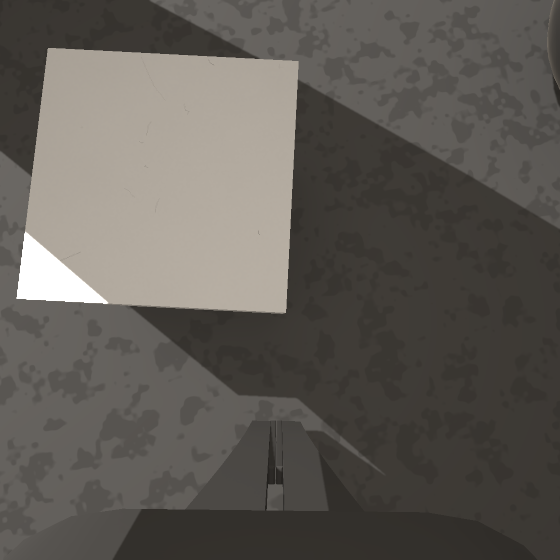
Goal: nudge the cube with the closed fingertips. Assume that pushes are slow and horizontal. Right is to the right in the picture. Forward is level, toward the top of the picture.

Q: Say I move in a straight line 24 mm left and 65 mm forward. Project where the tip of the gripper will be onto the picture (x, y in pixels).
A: (213, 255)

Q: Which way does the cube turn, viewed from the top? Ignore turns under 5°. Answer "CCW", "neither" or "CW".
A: neither

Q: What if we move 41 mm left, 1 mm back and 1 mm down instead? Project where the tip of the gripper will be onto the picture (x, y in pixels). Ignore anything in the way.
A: (165, 429)

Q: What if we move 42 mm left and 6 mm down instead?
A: (168, 422)
